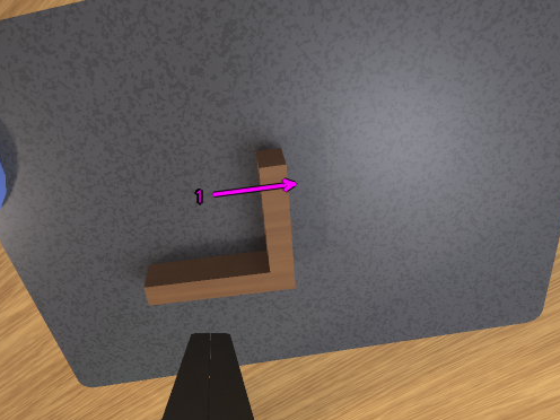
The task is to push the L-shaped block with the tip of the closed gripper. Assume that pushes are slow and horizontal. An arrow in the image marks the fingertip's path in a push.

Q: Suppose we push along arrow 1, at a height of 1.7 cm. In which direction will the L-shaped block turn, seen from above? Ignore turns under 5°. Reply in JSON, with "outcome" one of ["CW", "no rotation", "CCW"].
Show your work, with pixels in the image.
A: The push goes from (214, 194) to (293, 184).
In the image, it goes mostly right.
The center of mass is at (242, 250). Projected to the push's height, it's at (242, 255).
The push's line passes above the center of mass.
Pushing right, above the center of mass, turns it clockwise.
Answer: {"outcome": "CW"}
